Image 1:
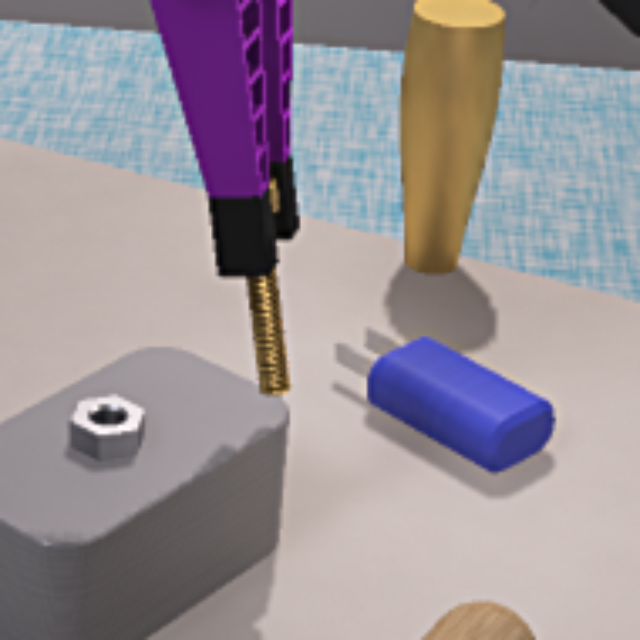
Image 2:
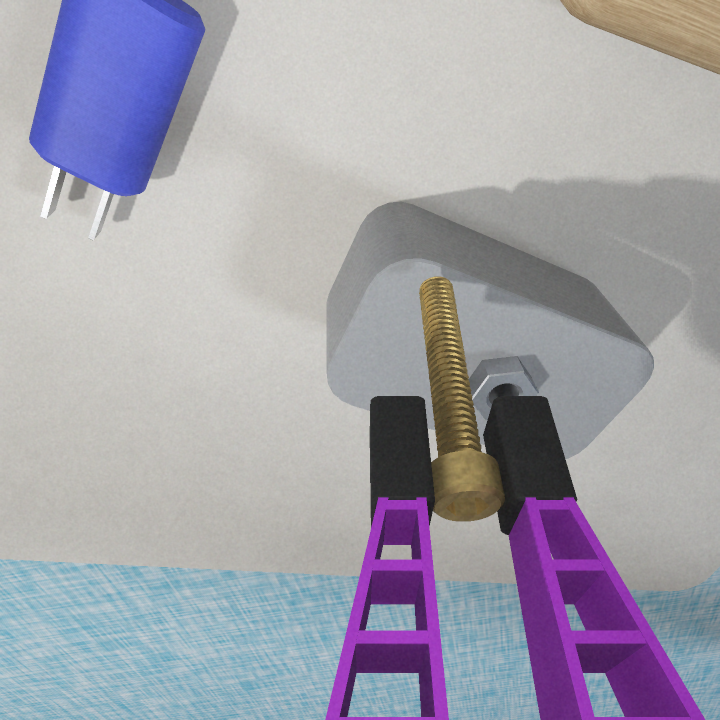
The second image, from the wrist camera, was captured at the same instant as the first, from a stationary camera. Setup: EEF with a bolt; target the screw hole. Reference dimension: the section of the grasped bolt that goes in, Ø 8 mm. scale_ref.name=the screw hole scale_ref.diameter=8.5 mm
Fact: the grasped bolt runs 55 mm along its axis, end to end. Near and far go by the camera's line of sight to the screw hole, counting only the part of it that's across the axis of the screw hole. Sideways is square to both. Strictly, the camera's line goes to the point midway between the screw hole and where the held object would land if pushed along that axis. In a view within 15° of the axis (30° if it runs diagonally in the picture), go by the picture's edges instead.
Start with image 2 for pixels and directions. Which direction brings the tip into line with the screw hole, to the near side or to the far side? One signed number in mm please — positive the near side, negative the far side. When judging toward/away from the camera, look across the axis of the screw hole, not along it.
-42.2
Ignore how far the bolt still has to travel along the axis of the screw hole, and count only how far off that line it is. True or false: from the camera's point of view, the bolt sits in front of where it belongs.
True
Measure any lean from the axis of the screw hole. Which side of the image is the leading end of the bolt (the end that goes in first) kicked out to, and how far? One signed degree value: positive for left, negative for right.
-7°
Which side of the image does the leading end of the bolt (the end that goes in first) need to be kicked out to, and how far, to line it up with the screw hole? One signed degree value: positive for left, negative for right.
7°
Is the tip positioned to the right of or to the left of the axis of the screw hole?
left
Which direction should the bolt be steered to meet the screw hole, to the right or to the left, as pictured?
It should be steered to the right.
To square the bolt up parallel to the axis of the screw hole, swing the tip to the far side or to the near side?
far side
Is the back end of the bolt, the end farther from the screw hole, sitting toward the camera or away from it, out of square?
Away from it
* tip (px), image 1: [275, 390]
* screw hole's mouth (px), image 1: [107, 415]
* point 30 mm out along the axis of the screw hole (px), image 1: [112, 307]
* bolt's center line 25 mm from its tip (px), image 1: [264, 297]
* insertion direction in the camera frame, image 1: [-0.03, 0.89, 0.45]
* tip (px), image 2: [435, 288]
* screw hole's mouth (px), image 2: [504, 397]
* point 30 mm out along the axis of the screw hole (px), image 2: [539, 480]
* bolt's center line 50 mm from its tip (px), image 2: [463, 479]
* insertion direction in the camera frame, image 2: [-0.05, -0.59, 0.80]
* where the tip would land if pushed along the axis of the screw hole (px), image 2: [434, 284]
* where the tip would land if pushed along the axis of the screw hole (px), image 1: [274, 397]
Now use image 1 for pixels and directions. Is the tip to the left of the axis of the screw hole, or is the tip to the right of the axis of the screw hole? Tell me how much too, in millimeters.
right, 40.6 mm
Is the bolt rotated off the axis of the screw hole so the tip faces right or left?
right
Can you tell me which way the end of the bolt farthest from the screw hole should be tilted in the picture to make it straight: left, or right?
Right
